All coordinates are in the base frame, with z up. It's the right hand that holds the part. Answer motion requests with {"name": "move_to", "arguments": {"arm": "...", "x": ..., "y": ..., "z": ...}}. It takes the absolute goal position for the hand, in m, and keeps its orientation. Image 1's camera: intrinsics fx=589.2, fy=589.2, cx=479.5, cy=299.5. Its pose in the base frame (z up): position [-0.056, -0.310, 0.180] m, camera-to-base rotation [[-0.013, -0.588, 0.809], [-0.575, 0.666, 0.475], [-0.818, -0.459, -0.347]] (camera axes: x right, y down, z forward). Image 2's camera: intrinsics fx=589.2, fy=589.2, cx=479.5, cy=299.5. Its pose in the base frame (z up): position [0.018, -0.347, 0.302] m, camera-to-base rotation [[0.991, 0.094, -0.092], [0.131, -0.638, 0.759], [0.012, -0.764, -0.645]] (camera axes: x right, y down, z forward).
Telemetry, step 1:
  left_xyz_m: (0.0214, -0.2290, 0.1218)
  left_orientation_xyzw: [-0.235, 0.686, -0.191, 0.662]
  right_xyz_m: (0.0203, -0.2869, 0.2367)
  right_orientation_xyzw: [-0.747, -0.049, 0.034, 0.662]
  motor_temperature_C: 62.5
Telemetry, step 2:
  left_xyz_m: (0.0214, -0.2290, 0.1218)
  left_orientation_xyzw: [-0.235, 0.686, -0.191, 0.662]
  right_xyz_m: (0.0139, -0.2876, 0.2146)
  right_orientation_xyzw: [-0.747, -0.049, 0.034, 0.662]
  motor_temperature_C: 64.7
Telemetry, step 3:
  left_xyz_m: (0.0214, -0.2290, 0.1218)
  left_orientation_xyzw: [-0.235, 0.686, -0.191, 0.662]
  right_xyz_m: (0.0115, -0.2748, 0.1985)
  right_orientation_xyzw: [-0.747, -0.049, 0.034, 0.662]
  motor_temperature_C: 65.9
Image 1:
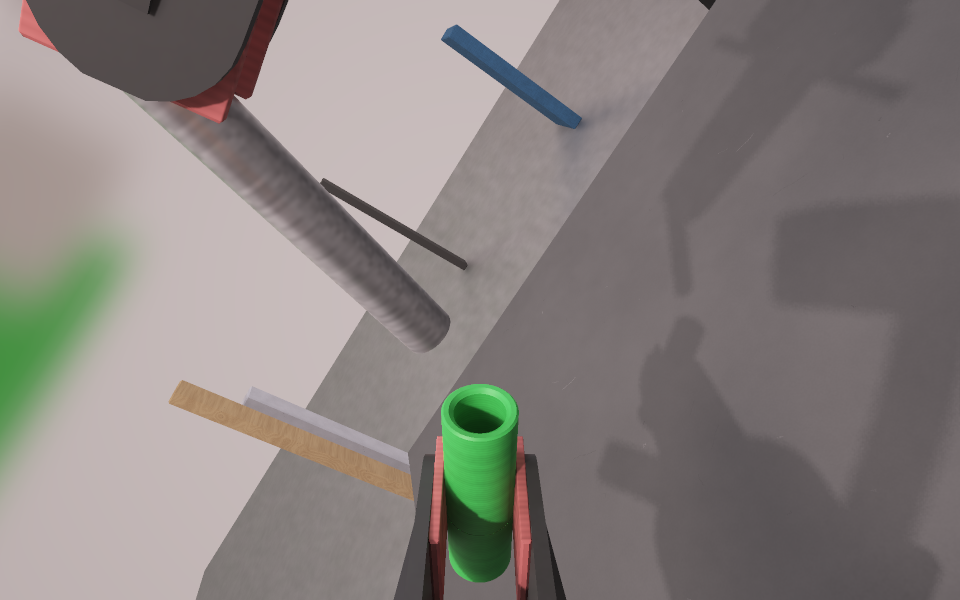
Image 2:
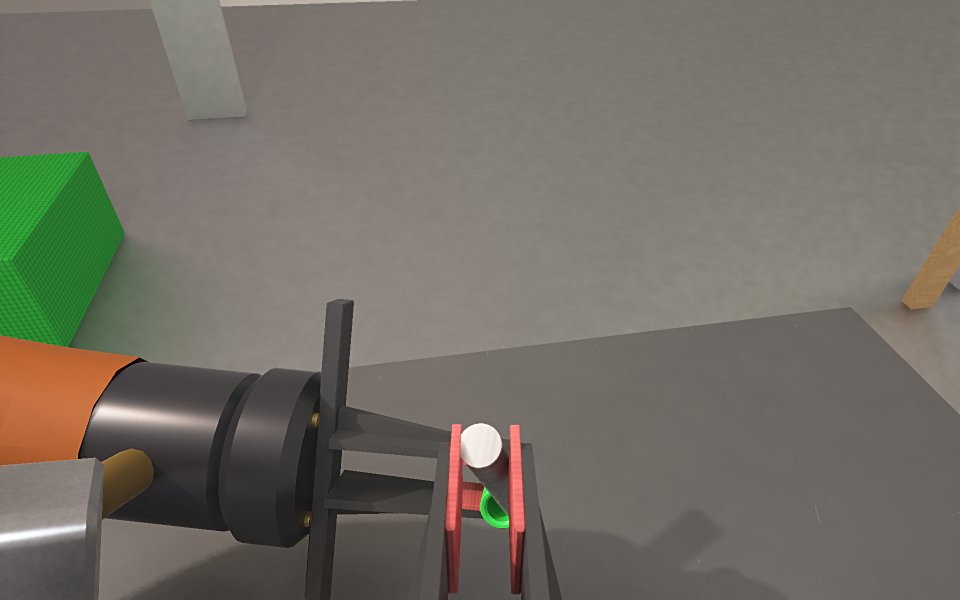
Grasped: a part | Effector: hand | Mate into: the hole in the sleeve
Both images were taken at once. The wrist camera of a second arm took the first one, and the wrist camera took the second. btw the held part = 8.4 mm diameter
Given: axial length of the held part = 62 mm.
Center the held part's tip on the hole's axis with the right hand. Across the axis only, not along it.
{"name": "move_to", "arguments": {"arm": "right", "x": 0.0070, "y": -0.2796, "z": 0.1917}}
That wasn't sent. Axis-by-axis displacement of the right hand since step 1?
(-0.0088, 0.0121, -0.0382)
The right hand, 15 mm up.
{"name": "move_to", "arguments": {"arm": "right", "x": 0.0115, "y": -0.2748, "z": 0.2135}}
